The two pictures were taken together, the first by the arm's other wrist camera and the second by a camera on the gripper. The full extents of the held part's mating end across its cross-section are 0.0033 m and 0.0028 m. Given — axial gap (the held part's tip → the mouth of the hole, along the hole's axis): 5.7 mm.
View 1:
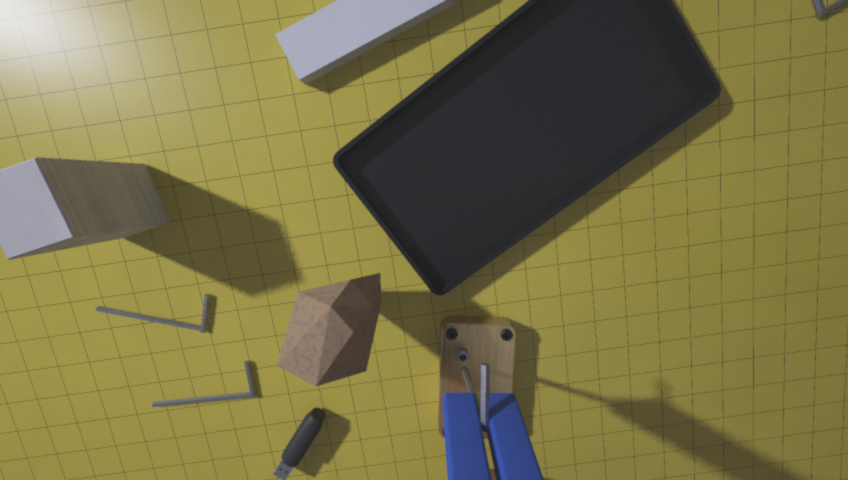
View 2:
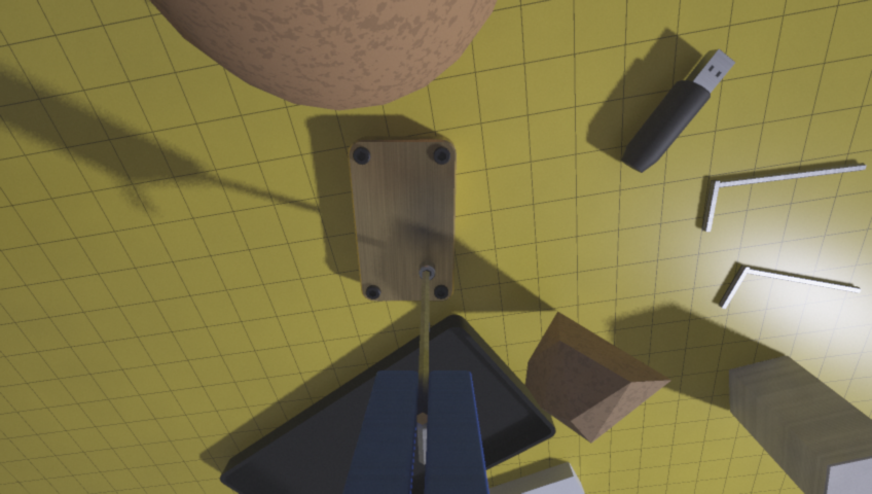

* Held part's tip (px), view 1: (464, 369)
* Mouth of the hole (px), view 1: (462, 357)
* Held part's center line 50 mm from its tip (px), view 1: (480, 413)
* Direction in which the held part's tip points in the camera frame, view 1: [-0.01, 0.06, 1.00]
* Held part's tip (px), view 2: (425, 273)
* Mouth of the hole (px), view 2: (426, 273)
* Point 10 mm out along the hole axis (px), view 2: (426, 286)
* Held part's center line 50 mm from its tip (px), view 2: (423, 391)
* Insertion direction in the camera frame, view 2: [-0.01, -0.40, 0.92]
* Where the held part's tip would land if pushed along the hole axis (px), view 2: (426, 266)
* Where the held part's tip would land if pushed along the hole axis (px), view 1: (463, 363)
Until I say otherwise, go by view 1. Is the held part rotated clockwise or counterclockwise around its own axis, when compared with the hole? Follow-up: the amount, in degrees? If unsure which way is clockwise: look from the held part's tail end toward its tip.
Hard to tell from this view: somewhere between 24.0° clockwise and 10.0° counterclockwise. I'd look again from closer, or from another side.
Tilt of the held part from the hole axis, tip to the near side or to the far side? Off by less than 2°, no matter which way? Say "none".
Far side
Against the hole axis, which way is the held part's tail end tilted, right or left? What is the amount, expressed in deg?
Right, 2.6°
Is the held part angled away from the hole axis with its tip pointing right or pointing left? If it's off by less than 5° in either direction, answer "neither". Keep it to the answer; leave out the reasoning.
neither
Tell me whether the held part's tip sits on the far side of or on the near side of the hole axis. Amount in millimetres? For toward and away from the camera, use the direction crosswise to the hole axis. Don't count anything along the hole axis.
Far side, 3.1 mm
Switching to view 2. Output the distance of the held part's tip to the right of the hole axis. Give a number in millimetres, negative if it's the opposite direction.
-0.4
